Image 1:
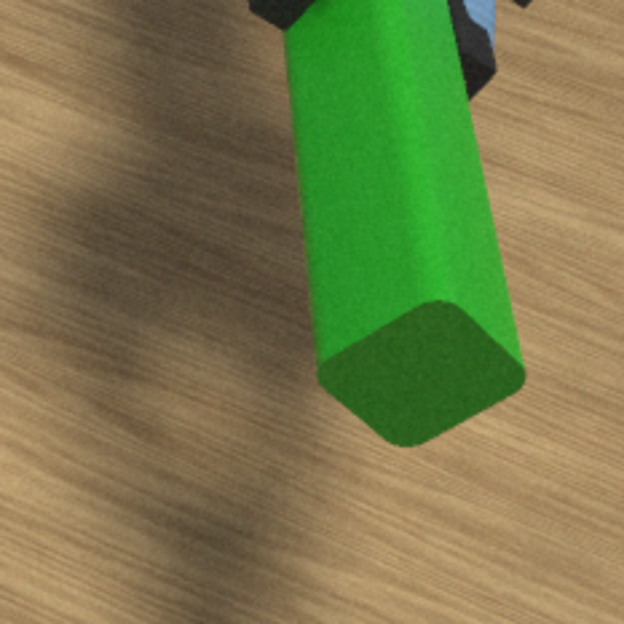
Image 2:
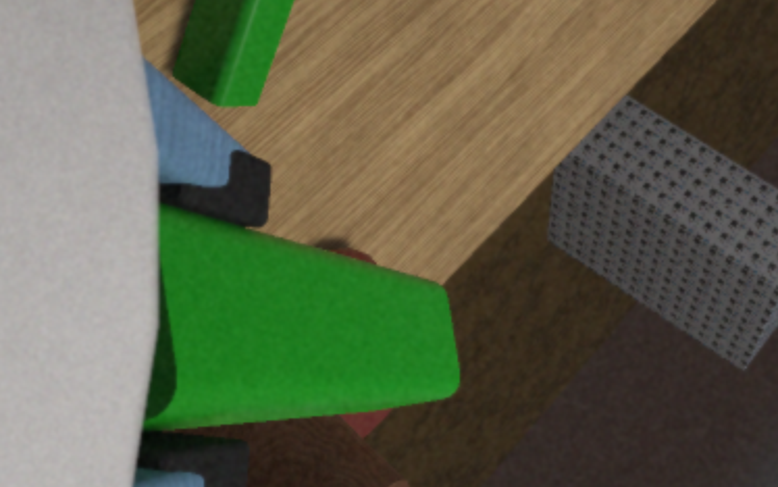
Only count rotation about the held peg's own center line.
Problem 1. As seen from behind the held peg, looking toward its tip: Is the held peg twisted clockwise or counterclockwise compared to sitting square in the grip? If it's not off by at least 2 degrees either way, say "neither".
counterclockwise
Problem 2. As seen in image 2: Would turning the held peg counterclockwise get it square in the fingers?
no
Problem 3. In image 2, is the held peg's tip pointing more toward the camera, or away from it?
away
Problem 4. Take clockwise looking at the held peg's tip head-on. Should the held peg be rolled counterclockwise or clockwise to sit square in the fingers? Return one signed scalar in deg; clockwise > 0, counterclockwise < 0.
-14.2
